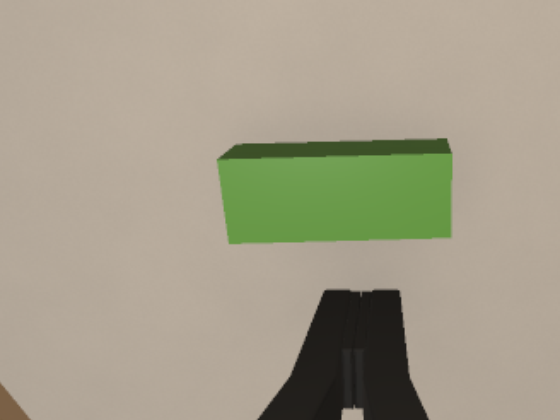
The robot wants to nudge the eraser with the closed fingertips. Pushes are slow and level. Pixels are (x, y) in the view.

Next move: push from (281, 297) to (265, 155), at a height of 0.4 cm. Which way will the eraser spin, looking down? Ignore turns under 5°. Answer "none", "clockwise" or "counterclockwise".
clockwise
